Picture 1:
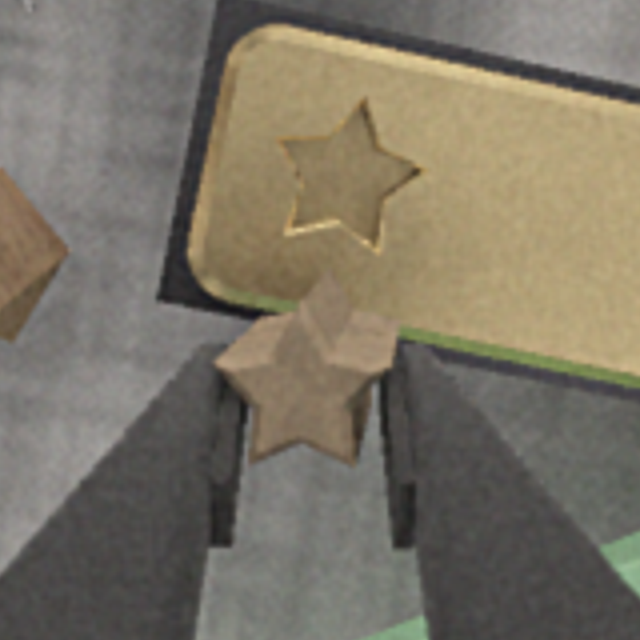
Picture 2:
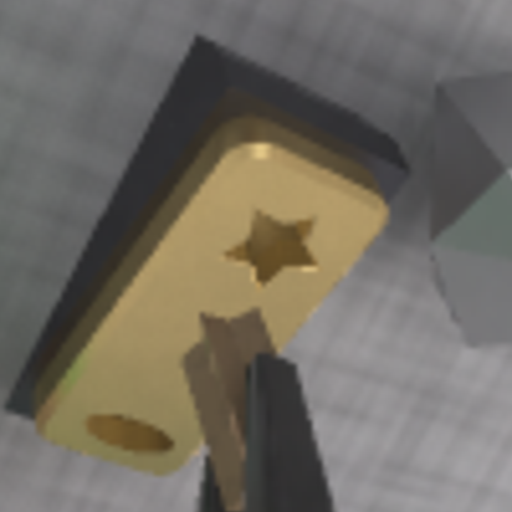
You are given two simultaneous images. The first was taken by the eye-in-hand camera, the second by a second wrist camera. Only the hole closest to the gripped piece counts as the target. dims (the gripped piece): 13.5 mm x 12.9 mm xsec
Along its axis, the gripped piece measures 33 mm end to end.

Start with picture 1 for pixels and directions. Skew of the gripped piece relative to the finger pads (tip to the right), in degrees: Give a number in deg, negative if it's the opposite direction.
4
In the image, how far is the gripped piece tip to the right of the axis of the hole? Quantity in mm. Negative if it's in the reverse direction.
-3.4
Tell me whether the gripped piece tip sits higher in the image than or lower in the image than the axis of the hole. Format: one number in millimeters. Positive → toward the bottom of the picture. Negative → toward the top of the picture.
14.7
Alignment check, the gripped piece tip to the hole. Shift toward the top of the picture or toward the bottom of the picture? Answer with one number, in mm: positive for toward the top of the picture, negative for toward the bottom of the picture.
14.7
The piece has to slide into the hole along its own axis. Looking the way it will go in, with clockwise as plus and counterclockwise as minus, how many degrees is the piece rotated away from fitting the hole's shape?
-12°
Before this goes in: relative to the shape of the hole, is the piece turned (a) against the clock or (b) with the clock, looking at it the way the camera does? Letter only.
a
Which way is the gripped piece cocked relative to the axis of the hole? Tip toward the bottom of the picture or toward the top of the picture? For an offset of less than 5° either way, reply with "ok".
ok
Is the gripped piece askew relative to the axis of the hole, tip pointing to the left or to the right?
right
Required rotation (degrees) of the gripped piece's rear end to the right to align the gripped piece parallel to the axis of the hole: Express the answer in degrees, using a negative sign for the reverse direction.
7
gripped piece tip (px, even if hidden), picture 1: [330, 341]
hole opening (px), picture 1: [347, 178]
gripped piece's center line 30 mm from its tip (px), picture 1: [304, 388]
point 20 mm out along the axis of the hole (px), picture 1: [359, 185]
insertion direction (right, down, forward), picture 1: [-0.04, -0.15, 0.99]
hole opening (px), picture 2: [274, 249]
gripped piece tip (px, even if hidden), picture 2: [226, 339]
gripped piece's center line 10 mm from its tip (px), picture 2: [241, 382]
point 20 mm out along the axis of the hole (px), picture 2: [298, 330]
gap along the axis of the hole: 29.3 mm
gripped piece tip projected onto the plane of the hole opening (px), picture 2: [198, 216]
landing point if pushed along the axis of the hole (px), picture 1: [317, 306]
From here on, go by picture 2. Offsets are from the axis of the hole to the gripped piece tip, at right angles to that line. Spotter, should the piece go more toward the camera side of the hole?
No
